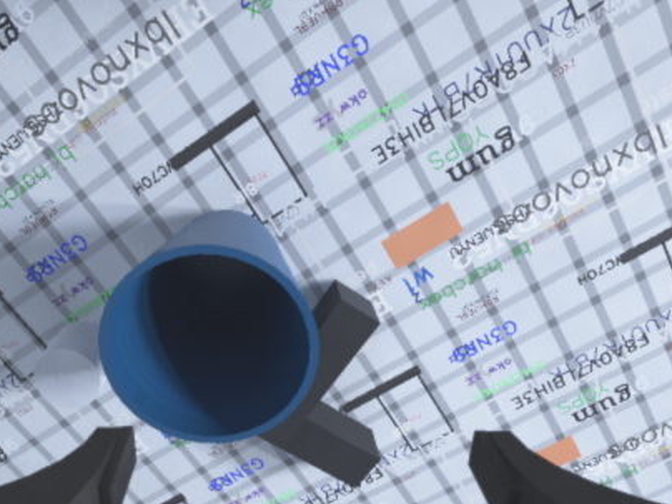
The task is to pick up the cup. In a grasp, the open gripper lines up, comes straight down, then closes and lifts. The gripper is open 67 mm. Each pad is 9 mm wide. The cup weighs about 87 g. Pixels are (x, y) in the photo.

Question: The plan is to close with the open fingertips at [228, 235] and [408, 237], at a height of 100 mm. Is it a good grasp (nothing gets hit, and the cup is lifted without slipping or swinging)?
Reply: No.
